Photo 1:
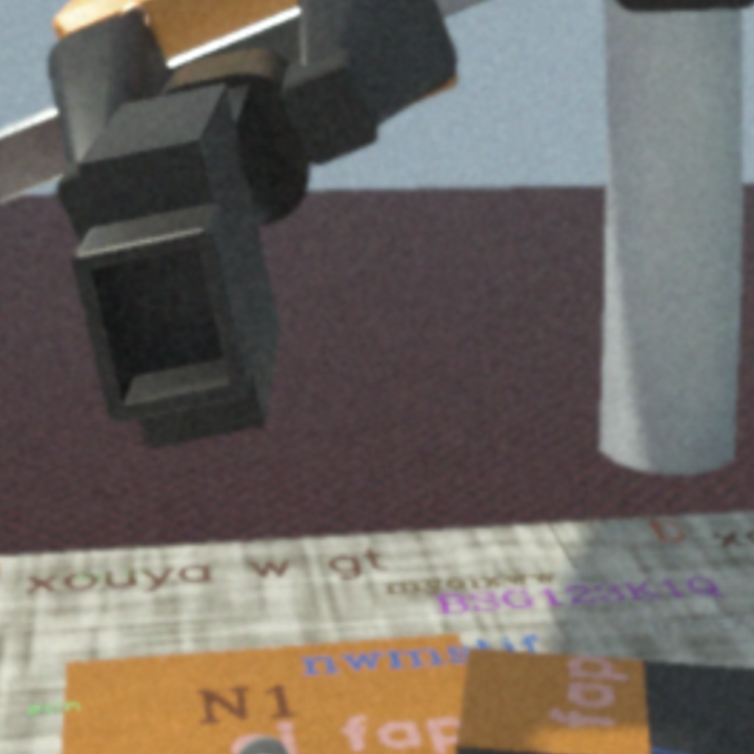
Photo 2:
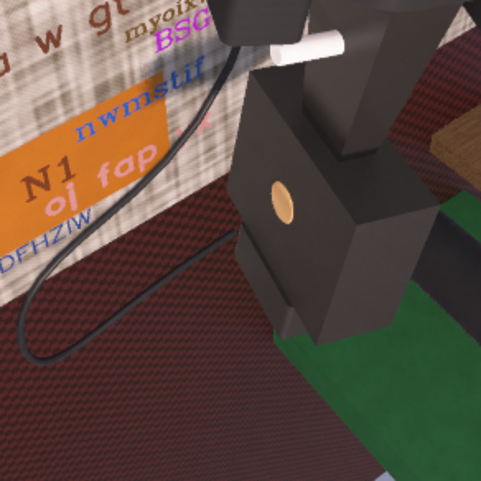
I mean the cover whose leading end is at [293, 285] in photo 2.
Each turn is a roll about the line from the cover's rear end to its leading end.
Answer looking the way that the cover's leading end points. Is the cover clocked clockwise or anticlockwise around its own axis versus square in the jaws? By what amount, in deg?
anticlockwise, 11°
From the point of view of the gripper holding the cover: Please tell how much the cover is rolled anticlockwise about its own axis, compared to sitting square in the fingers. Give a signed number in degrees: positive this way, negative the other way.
+11
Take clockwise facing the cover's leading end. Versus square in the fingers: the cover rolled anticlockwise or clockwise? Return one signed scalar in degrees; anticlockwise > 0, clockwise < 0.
-11
